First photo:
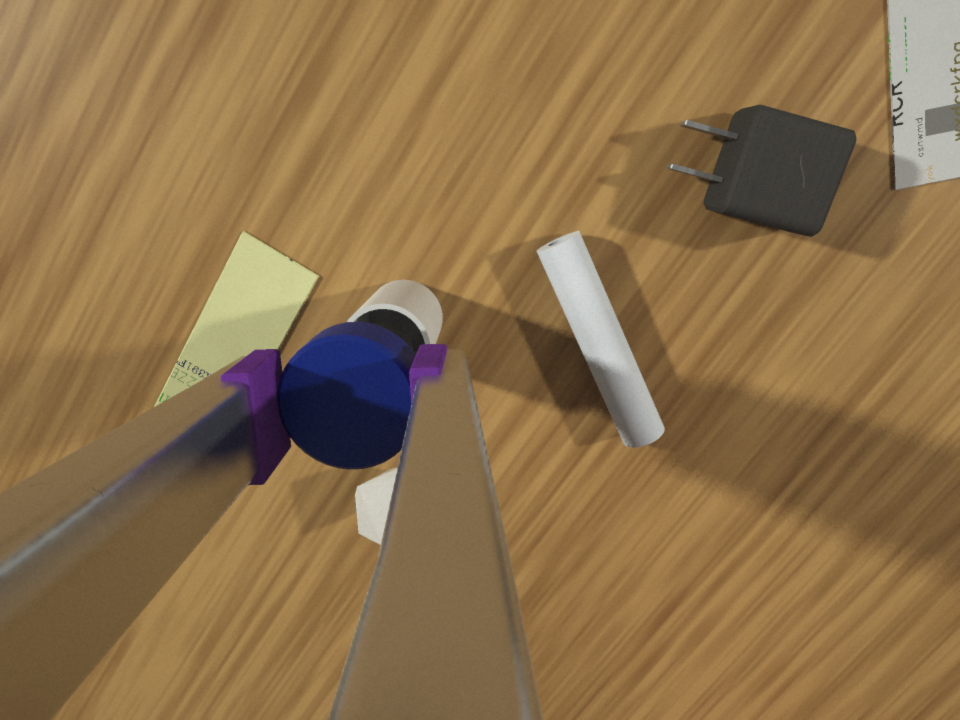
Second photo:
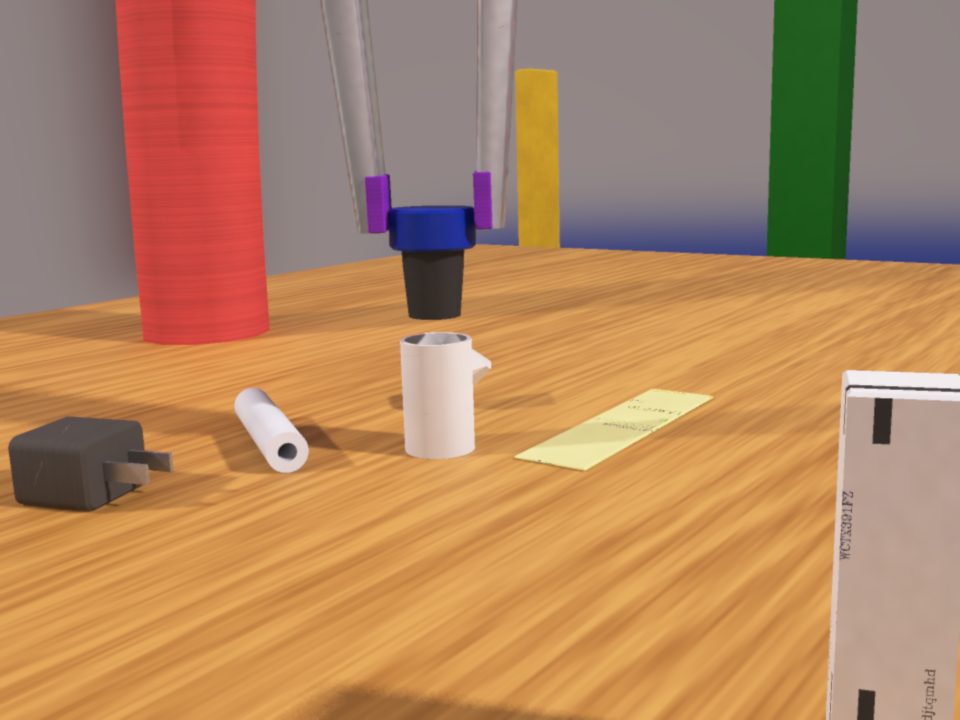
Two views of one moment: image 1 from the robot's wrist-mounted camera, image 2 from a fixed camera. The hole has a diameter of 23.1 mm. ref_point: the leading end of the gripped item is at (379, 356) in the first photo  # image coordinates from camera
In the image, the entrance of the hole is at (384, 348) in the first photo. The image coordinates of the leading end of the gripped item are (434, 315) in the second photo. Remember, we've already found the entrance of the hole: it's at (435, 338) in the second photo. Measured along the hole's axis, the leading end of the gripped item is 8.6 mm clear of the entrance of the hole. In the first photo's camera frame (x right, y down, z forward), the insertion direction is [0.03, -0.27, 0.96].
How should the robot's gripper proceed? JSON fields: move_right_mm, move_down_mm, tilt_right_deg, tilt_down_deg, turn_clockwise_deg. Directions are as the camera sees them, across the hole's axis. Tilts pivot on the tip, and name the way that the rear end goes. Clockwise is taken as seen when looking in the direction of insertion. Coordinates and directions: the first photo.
{"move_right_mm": 0.0, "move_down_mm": 0.1, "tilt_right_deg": 1, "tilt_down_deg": 0, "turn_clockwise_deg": 0}
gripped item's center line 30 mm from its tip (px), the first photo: (355, 392)
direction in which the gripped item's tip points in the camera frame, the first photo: [0.04, -0.28, 0.96]
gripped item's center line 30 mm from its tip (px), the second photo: (432, 232)
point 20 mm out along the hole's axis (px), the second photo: (433, 284)
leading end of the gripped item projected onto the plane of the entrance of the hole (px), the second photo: (435, 339)
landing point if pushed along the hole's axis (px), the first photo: (384, 348)
